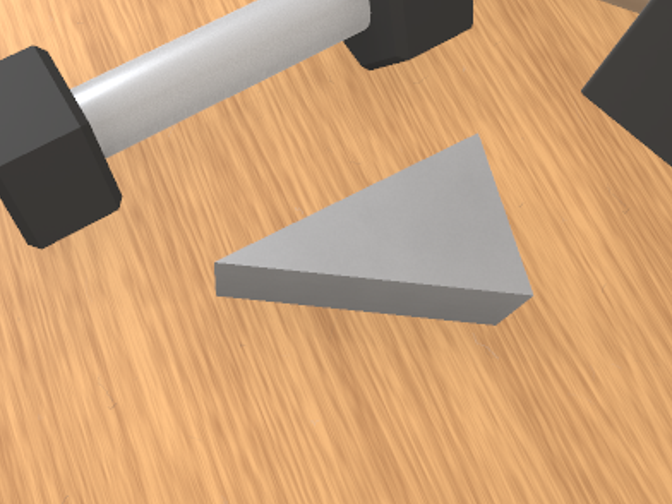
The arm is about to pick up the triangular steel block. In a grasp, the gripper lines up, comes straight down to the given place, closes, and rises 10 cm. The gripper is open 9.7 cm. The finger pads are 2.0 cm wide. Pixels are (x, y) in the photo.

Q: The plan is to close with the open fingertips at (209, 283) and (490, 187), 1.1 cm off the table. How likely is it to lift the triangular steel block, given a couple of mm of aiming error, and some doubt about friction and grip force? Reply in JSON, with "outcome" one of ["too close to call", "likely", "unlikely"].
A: {"outcome": "too close to call"}
